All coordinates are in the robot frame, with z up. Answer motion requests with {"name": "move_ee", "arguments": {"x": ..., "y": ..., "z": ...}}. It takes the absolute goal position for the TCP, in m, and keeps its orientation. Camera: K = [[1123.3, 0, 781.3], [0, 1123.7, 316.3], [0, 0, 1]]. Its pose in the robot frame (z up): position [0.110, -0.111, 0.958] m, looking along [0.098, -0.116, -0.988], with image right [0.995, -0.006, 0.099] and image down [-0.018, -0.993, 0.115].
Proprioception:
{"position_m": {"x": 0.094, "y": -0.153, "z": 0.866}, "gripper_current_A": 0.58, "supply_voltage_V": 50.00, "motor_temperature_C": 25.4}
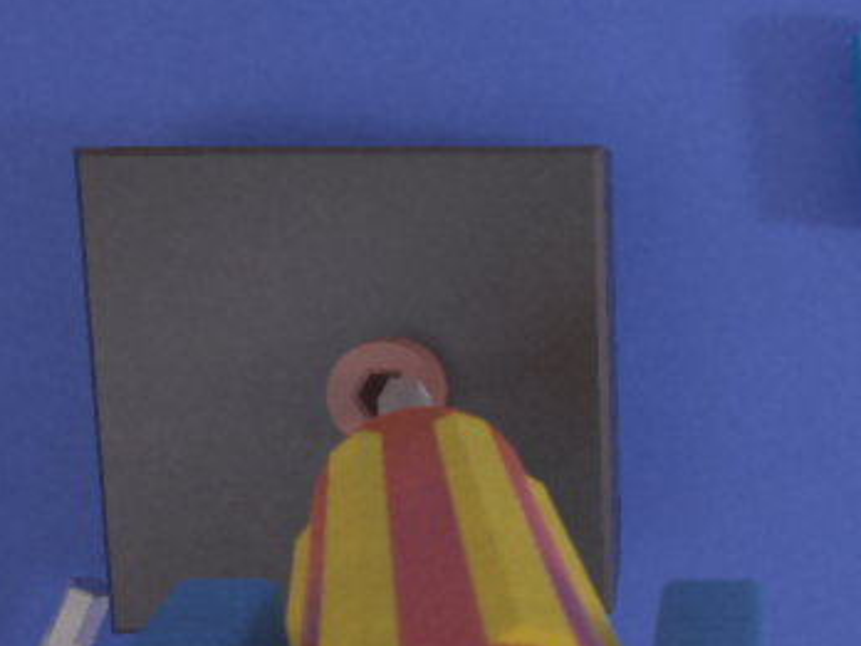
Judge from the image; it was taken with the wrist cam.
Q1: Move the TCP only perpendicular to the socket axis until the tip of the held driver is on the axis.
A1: {"name": "move_ee", "arguments": {"x": 0.090, "y": -0.153, "z": 0.866}}
